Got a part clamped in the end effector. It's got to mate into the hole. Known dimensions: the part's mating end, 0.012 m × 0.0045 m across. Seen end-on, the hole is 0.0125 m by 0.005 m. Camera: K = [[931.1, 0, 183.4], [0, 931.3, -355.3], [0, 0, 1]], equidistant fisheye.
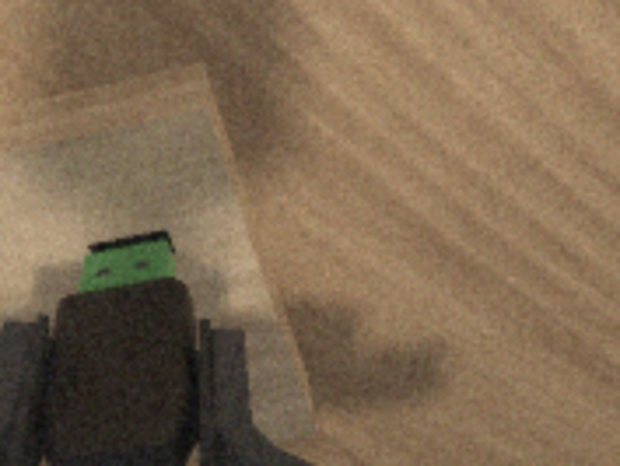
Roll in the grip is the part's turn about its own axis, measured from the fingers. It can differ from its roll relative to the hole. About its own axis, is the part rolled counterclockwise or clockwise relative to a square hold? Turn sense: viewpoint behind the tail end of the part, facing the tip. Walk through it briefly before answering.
Across its tip, its midline runs from (88, 266) to (170, 250)
Square in the fingers, that would run from (86, 257) to (172, 259)
So it's rolled about 15° counterclockwise
Final answer: Counterclockwise

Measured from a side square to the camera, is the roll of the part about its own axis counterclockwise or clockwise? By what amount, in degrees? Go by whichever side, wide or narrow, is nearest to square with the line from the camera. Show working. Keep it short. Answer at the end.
Across its tip, its midline runs from (88, 266) to (170, 250)
Square to the camera, that would run from (86, 255) to (172, 261)
So it's rolled about 20° counterclockwise
Final answer: Counterclockwise, 20°

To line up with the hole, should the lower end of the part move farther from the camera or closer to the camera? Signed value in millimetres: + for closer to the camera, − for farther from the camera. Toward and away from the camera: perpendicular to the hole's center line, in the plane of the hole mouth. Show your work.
Tip at (129, 258), hole at (131, 249)
Gap along the axis ≈ 7.9 mm
Pushed straight in, it lands at (131, 229)
Its miss has a component of 20.1 px closer to the camera
Scale that way ≈ 5.15 px/mm
Offset = 20.1 / 5.15 = 3.9 mm
Final answer: -3.9

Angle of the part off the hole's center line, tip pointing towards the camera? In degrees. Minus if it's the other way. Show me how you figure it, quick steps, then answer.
If it were straight, the part would be seen about 36° from end-on
It's seen about 34° from end-on
Its tail end leans 36 - 34 = 2° closer to the camera, so its tip points farther from the camera
Final answer: -2

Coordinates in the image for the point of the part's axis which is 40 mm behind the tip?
(115, 451)

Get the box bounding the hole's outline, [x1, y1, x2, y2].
[86, 228, 176, 268]

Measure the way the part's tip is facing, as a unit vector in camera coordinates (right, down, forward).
[-0.02, 0.06, 1.00]
